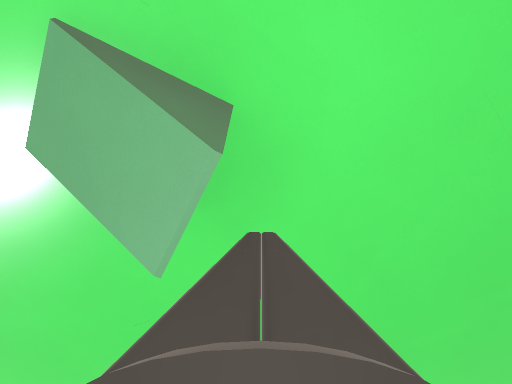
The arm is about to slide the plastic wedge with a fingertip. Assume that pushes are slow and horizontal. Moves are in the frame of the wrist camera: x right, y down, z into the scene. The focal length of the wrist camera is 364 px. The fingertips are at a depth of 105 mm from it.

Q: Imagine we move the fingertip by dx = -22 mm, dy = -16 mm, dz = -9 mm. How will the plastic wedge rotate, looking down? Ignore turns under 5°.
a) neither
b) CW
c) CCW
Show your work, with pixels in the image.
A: The push goes from (261, 236) to (179, 179).
In the image, it goes mostly left.
The center of mass is at (140, 151). Projected to the push's height, it's at (122, 178).
The push's line passes above the center of mass.
Pushing left, above the center of mass, turns it counterclockwise.
Answer: c
